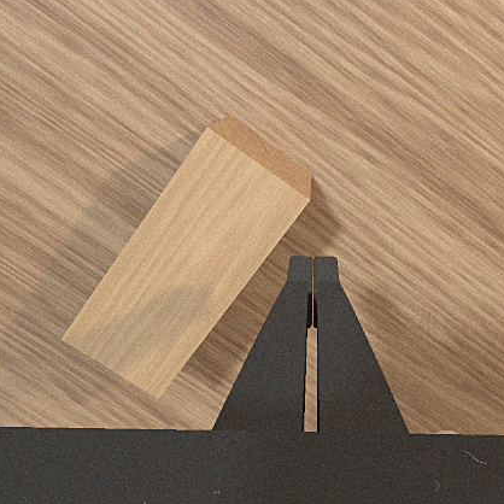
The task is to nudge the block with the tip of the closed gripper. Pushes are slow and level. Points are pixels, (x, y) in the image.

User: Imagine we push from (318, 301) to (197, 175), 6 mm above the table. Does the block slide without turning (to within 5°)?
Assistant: No
